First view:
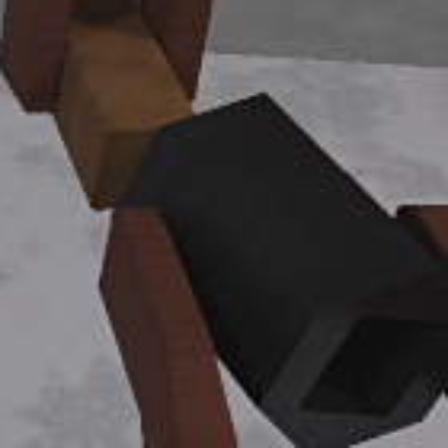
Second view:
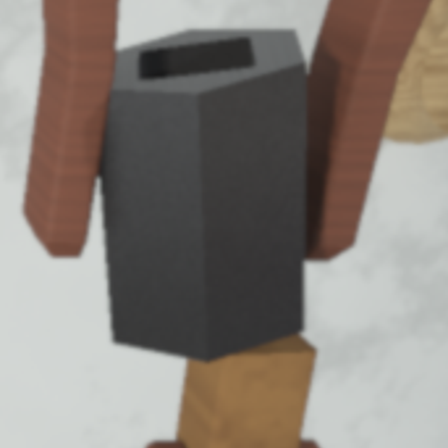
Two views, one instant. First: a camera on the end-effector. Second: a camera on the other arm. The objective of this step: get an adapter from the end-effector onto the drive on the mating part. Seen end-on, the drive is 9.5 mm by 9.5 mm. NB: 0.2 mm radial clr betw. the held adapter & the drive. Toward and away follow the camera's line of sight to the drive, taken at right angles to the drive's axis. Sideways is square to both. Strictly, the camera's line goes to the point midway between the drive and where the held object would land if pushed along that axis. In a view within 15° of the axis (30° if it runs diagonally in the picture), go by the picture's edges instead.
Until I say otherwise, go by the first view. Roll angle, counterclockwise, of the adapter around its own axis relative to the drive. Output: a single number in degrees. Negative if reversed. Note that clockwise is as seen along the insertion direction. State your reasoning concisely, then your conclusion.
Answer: Across its leading end, its midline runs from (163, 263) to (259, 95)
Matched to the drive, that would run from (191, 262) to (229, 96)
So it's rolled about 19° clockwise
Final answer: -19

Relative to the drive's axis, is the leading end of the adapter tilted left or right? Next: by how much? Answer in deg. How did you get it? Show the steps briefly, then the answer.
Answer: Leading end at (209, 182)
20 mm back along its center line: (332, 320)
If it were straight, that would be at (288, 331)
The difference has a component of 45.0 px right
At about 12.65 px/mm, that's 45.0 / 12.65 = 3.6 mm
Its tail end leans asin(3.6 / 20) = 10° that way, so its leading end points left
Final answer: 10° left

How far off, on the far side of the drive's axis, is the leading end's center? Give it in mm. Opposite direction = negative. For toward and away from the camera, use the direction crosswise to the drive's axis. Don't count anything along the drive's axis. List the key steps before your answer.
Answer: The first view: leading end at (209, 182), drive at (146, 169)
The second view: leading end at (204, 316), drive at (253, 334)
Let g be the gap along the axis, d the offset away from the first view's camera, and s the offset to the right in the first view
s ≈ 4.6 mm
In the first view it looks 3.4 mm out along the axis: 0.67 g + 0.74 d - 0.02 s = 3.4
In the second view it looks -4.8 mm across the axis (right is positive): -0.83 d - 0.56 s = -4.8
Solving: g = 2.3 mm, d = 2.7 mm
Final answer: 2.7
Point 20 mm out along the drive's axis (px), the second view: (286, 137)
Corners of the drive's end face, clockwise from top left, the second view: (189, 319), (279, 315), (320, 351), (225, 355)
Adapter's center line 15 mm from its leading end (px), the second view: (199, 173)
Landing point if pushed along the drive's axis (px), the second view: (201, 337)
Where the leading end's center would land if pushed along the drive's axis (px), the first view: (202, 167)

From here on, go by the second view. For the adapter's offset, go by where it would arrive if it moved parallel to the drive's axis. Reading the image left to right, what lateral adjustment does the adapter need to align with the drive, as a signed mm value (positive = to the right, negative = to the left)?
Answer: +4.8 mm

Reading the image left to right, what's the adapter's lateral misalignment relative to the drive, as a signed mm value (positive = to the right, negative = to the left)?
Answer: -4.8 mm

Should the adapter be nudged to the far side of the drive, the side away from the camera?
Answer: Yes

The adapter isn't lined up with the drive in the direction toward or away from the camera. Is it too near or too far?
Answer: Too near
